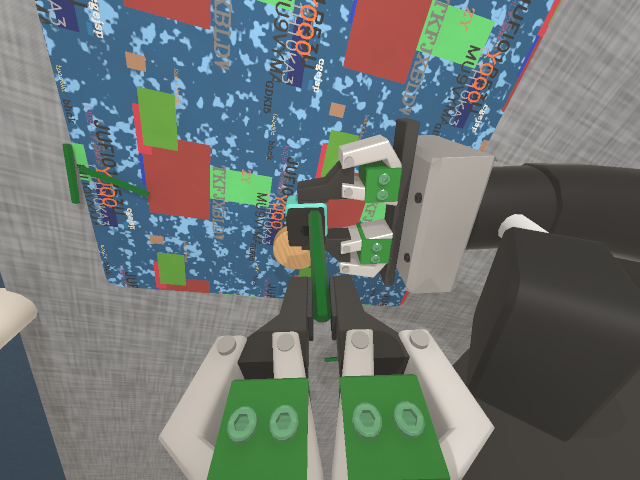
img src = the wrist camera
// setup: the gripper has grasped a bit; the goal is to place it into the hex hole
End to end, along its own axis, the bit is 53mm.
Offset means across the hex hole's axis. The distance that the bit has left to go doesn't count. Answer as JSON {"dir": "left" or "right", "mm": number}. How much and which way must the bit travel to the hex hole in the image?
{"dir": "left", "mm": 3.9}
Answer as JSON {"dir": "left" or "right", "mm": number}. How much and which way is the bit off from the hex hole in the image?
{"dir": "right", "mm": 3.9}
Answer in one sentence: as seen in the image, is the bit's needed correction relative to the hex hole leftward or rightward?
Its needed correction is leftward.
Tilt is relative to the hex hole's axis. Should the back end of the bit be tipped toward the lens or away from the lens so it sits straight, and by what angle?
Toward the lens, 14°
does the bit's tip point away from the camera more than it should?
no
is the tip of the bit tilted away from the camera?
no
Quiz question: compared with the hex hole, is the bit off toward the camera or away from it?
Toward it
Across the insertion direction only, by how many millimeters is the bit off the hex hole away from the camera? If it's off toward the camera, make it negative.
-9.9 mm
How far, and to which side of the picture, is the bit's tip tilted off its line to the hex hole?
3° to the left
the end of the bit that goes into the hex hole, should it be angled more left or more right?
right
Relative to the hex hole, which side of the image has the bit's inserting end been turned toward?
Left
